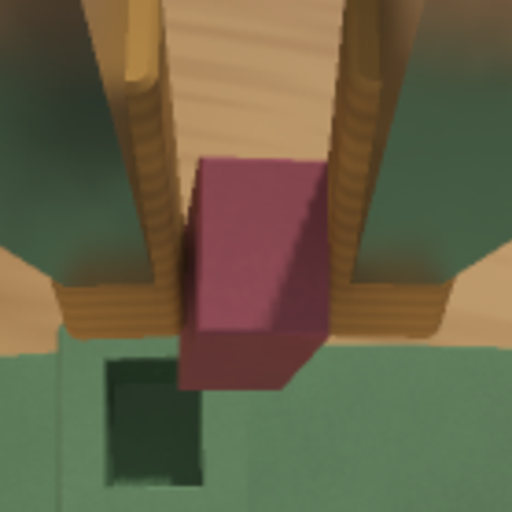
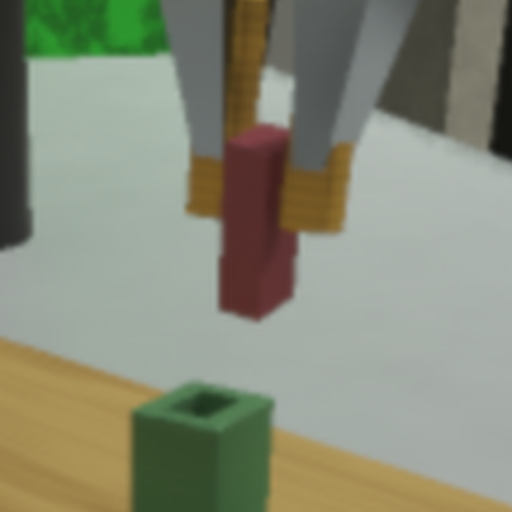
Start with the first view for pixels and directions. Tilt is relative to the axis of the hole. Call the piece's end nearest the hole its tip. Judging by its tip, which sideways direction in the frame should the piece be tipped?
Right
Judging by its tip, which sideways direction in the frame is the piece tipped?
Left
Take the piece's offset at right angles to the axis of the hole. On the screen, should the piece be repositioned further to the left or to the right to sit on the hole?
It should be repositioned further to the left.
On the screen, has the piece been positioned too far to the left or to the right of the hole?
It has been positioned too far to the right.
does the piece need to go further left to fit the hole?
yes
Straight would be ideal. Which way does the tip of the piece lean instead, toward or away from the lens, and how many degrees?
Away from the lens, 9°
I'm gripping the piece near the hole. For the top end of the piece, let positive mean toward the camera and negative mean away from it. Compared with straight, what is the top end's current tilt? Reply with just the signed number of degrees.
9
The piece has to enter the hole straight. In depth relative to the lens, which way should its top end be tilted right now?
Away from the lens
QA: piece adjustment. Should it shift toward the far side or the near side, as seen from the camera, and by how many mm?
Near side, 3.2 mm
